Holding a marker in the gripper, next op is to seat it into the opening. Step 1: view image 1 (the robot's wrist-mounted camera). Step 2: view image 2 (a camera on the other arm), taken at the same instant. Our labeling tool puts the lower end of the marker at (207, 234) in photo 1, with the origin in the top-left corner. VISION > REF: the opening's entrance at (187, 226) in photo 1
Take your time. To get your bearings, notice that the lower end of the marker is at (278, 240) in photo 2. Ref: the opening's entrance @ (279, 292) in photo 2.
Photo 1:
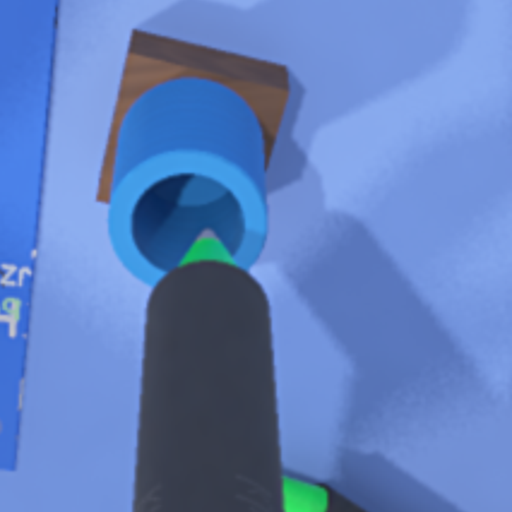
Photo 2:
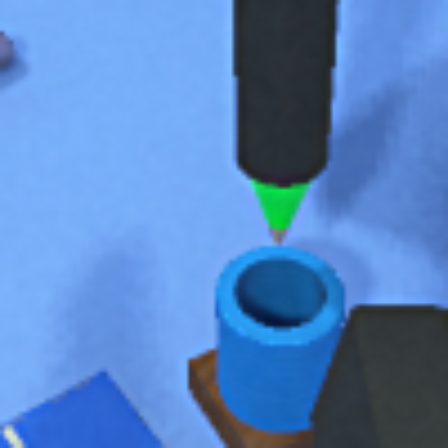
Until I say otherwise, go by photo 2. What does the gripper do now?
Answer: Move the marker 0.5 mm right and 4.4 mm towards the camera. Then slide it straight in.
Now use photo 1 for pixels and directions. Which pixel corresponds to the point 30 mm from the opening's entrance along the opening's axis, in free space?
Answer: (184, 333)
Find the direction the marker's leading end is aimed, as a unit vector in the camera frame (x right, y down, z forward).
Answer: [0.01, -0.57, 0.82]
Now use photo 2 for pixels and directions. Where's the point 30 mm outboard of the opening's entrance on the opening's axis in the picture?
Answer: (283, 177)
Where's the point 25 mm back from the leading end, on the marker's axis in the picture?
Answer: (281, 140)
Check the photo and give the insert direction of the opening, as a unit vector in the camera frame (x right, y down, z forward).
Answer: [0.13, 0.75, 0.65]
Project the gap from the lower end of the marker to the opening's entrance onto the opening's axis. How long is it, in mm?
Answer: 9.2 mm
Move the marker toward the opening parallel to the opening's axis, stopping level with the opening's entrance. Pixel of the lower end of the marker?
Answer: (277, 273)
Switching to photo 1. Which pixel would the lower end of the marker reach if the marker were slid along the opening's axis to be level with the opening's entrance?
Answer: (208, 205)
